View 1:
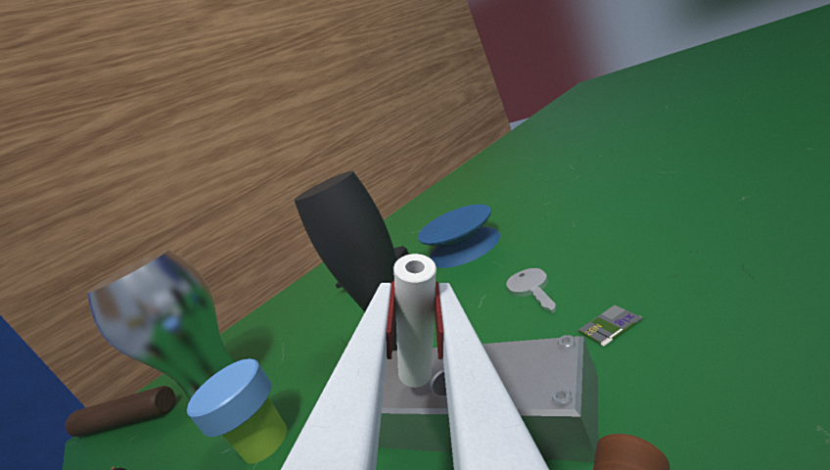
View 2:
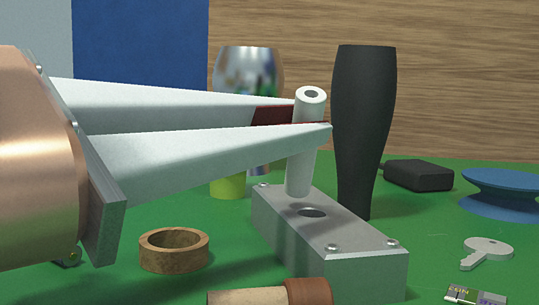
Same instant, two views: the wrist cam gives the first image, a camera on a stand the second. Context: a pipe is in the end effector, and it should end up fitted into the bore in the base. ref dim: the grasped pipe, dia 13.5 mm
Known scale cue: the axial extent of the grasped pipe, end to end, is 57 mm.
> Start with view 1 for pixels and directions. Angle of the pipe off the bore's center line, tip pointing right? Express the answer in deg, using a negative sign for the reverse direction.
-17

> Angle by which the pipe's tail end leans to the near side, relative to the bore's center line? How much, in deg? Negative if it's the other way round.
23
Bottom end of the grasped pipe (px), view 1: (415, 372)
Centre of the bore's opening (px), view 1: (448, 380)
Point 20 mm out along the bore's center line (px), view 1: (429, 342)
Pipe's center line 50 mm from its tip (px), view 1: (415, 282)
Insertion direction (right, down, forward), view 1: [0.40, 0.86, 0.32]
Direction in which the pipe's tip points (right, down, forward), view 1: [0.00, 0.80, 0.60]
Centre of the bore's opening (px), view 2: (311, 212)
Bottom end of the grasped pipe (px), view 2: (296, 188)
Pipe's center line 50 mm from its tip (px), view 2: (309, 107)
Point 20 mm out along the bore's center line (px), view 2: (314, 173)
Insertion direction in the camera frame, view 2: [-0.05, 0.98, 0.19]
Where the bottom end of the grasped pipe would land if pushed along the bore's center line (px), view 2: (295, 207)
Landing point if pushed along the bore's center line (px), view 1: (424, 389)

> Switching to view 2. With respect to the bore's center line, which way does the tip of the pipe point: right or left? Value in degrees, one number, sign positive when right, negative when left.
-4
